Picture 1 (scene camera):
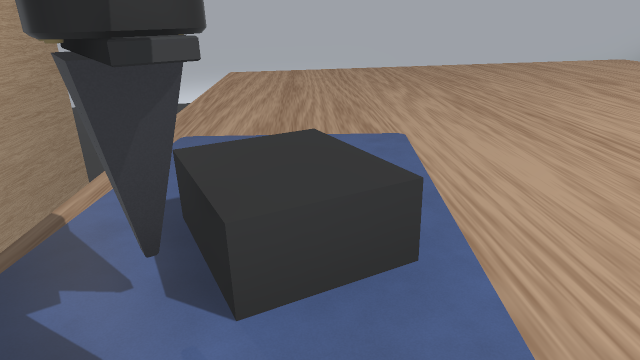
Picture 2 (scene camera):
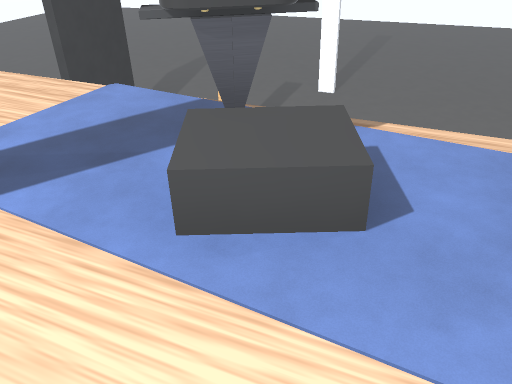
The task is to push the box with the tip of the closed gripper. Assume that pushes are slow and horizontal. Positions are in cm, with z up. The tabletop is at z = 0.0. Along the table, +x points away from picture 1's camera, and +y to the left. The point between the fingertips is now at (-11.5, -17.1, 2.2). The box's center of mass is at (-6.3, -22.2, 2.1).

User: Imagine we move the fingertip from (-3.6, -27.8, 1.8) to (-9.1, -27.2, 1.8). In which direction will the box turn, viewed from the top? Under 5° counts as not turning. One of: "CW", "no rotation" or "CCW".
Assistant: CW
